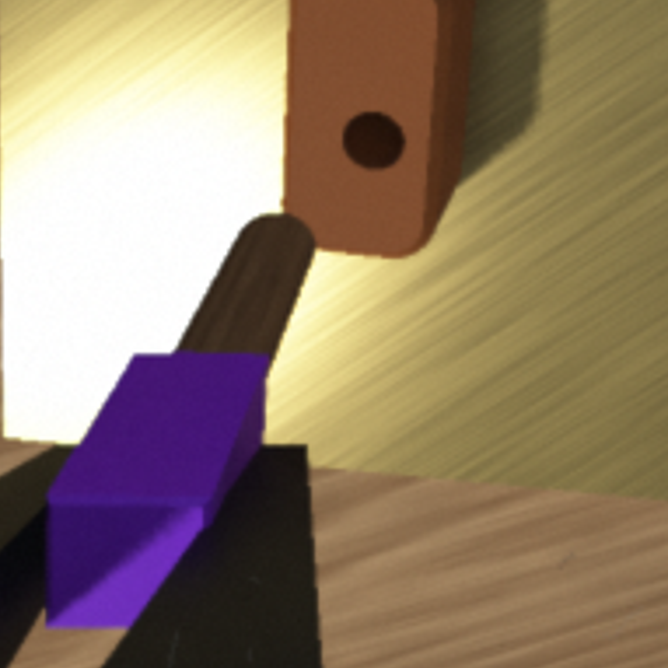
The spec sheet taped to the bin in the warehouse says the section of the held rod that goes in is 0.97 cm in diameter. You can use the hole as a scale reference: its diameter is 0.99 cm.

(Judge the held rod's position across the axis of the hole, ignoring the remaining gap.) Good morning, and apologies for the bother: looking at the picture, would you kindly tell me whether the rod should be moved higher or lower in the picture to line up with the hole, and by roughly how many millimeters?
Lower, by 4 mm
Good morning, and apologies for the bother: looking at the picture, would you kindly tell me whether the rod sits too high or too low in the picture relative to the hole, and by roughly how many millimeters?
Too high, by 4 mm
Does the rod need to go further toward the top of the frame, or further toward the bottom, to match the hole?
Further toward the bottom
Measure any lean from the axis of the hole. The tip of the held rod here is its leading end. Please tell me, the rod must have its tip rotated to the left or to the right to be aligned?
To the right.
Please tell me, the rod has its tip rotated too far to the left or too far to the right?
Too far to the left.
